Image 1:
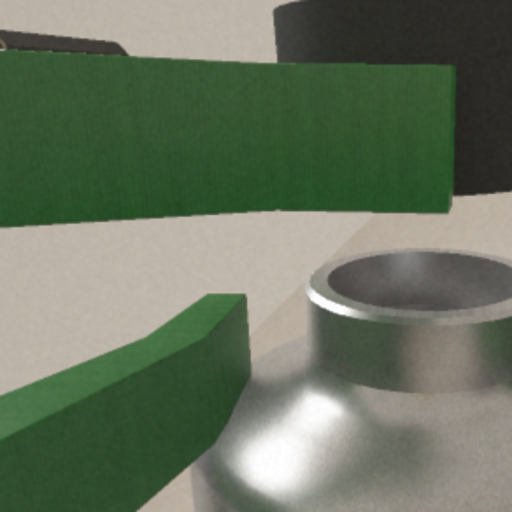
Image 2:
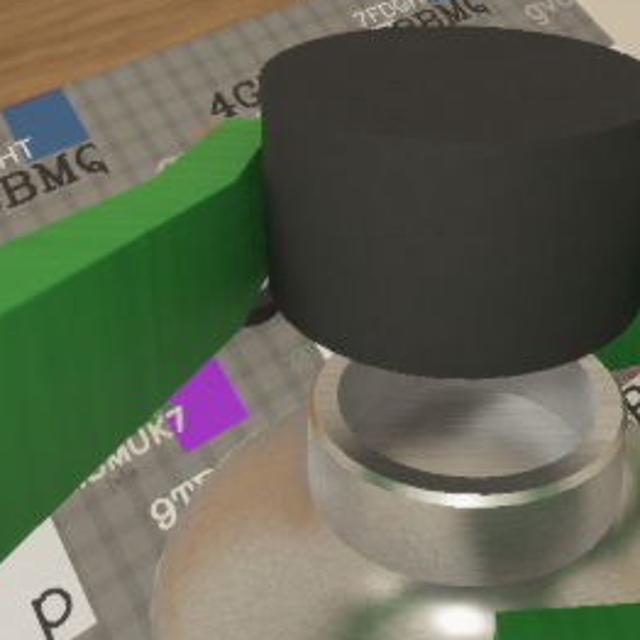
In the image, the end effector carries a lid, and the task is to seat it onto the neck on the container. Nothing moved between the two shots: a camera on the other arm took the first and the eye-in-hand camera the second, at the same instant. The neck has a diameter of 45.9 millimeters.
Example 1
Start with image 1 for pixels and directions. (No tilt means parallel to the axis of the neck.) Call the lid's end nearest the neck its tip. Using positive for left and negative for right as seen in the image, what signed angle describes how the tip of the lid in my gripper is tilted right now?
-2.4°
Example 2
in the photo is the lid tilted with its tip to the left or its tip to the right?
right
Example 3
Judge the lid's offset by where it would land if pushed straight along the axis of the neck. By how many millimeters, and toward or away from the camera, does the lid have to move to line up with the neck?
2 mm toward the camera.
